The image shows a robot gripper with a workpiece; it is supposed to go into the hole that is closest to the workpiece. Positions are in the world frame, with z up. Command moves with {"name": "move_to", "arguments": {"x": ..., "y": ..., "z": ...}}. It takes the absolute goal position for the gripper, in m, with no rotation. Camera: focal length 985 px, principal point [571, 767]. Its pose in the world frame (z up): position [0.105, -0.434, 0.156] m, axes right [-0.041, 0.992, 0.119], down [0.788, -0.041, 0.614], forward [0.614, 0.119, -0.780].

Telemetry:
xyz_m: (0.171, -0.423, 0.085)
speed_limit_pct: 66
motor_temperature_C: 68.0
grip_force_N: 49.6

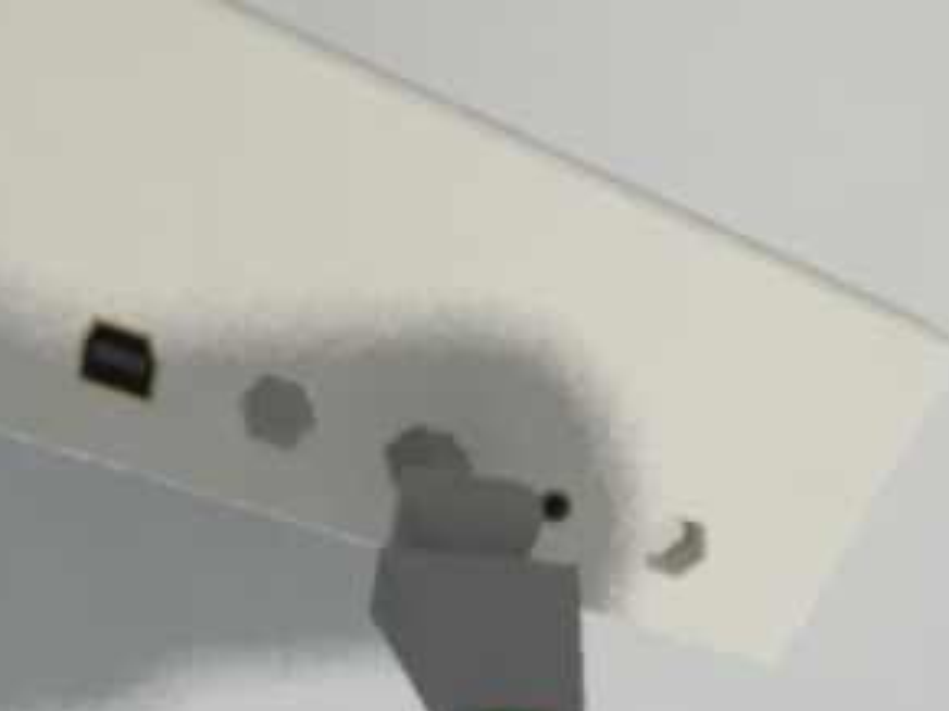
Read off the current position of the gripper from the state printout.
(0.171, -0.423, 0.085)
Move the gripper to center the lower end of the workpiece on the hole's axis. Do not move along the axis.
{"name": "move_to", "arguments": {"x": 0.170, "y": -0.426, "z": 0.085}}
